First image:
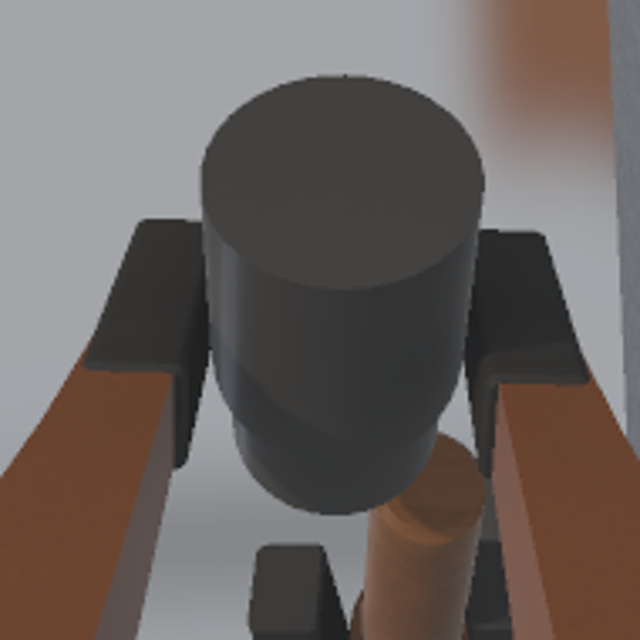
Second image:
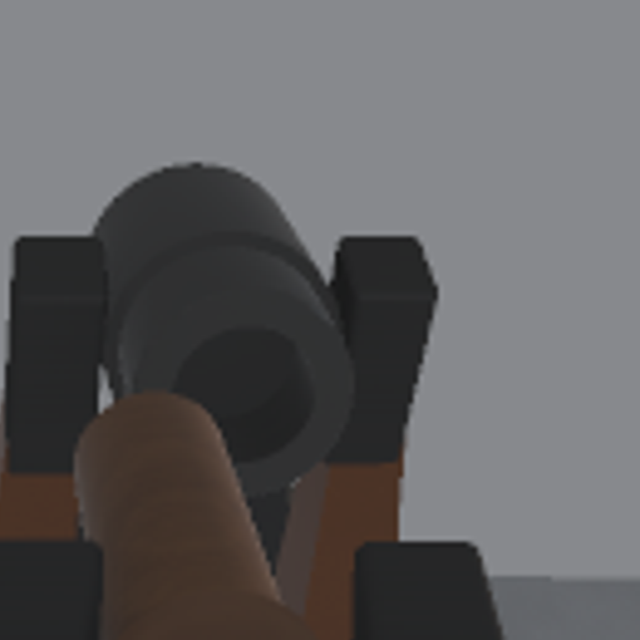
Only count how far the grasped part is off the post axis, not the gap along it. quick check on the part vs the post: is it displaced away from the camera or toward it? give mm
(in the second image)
away from the camera, 4 mm
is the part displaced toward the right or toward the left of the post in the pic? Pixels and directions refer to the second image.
toward the right
